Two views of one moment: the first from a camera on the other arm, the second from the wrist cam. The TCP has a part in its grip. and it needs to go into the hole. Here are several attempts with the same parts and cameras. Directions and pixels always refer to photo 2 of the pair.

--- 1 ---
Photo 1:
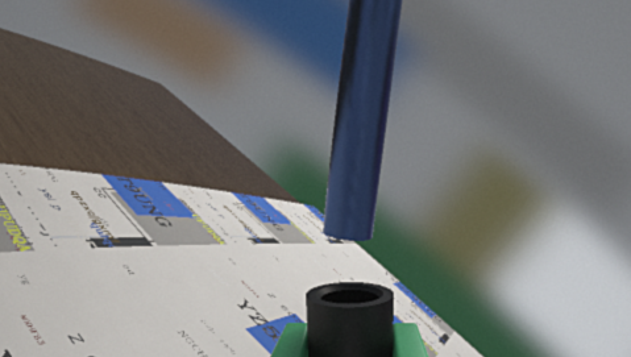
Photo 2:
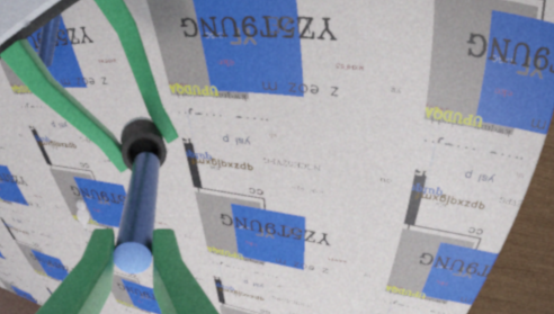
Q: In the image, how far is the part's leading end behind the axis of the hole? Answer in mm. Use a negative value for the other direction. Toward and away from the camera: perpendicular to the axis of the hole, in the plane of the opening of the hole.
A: -1.0
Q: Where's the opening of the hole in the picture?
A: x=144, y=153

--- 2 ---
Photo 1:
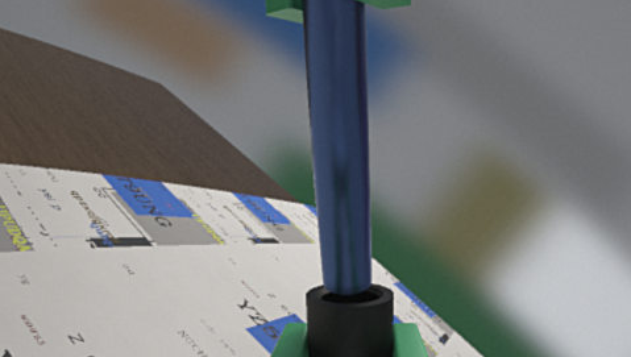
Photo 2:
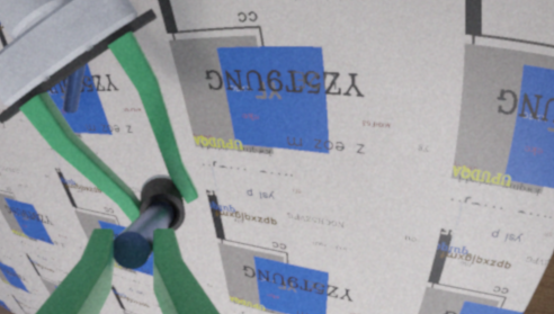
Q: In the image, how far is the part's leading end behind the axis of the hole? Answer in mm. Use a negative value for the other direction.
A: -3.1
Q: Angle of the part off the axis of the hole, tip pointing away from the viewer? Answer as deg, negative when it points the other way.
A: 17
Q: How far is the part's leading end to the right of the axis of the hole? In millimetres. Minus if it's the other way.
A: -1.1
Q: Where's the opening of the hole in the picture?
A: x=162, y=214

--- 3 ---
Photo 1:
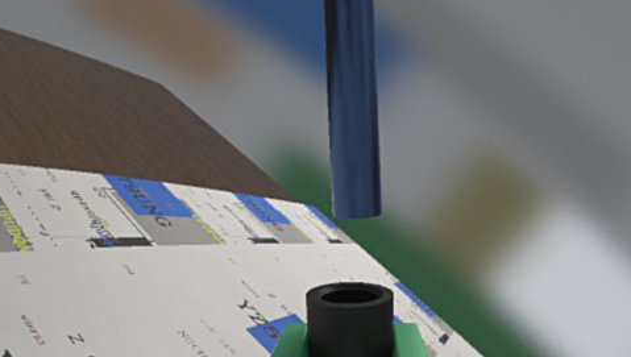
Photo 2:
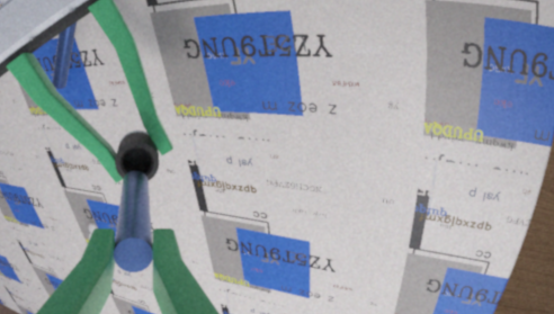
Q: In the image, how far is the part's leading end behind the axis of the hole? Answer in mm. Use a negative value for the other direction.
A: 4.6
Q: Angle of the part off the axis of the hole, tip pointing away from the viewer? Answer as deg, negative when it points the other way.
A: 2
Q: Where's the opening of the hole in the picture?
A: x=137, y=163
